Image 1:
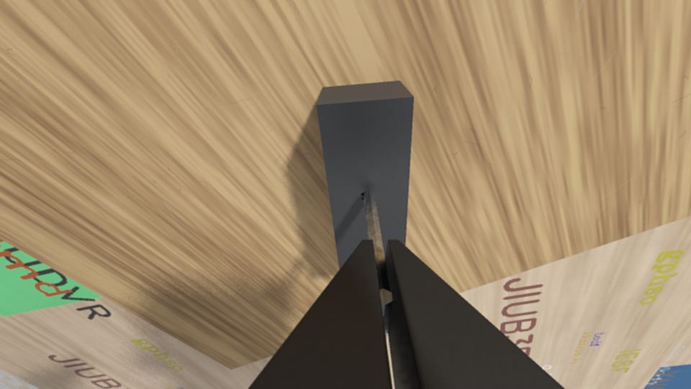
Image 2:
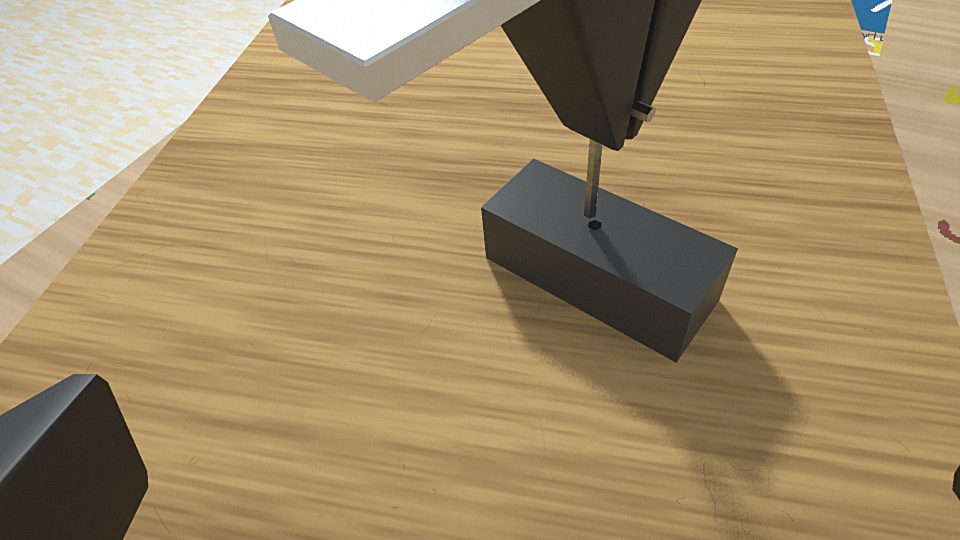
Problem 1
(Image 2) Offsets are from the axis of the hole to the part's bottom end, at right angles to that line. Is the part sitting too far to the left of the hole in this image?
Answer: Yes
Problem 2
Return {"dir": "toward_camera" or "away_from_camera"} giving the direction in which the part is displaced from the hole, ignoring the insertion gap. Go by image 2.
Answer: {"dir": "away_from_camera"}
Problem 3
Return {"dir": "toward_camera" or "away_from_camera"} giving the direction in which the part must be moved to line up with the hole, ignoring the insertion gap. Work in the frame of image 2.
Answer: {"dir": "toward_camera"}
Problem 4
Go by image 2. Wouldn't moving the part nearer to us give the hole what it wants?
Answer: Yes
